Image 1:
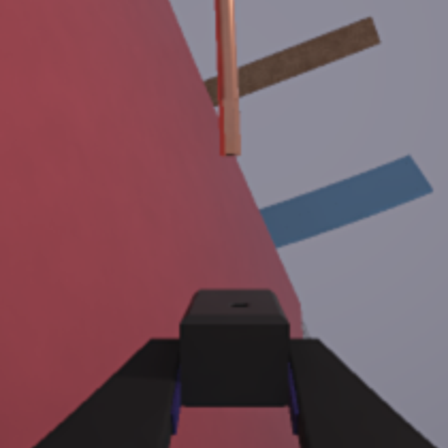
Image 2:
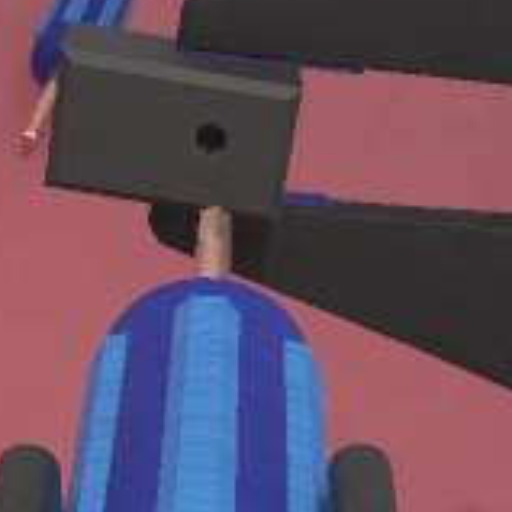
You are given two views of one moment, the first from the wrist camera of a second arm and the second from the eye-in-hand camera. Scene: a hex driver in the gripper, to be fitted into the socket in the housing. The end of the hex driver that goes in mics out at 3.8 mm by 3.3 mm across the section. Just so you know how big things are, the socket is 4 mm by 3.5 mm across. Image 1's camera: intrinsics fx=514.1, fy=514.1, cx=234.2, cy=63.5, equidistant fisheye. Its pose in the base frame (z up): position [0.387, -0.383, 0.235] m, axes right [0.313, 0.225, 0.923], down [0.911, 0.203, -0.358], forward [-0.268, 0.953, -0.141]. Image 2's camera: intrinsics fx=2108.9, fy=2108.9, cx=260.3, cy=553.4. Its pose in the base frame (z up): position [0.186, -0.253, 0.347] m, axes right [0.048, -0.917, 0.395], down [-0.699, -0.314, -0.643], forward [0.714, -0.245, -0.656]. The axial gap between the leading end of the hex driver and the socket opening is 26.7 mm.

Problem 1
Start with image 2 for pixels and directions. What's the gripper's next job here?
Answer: Tilt the hex driver's tail end 2.5° nearer to the camera, pivoting on its leading end. Move the hex driver 0.6 mm to the left and 1.6 mm nearer to the camera. Then push it straight in.
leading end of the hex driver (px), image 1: (230, 156)
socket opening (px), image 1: (239, 305)
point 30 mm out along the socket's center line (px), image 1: (239, 138)
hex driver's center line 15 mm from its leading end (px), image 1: (227, 74)
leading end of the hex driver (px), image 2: (214, 220)
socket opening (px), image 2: (210, 140)
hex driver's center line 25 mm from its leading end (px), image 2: (209, 306)
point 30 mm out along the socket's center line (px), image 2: (208, 215)
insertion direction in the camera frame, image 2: [-0.01, -0.45, 0.89]
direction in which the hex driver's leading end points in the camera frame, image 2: [0.00, -0.48, 0.88]
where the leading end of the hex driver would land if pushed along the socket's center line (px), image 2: (215, 153)
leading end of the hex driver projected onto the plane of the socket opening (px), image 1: (230, 305)
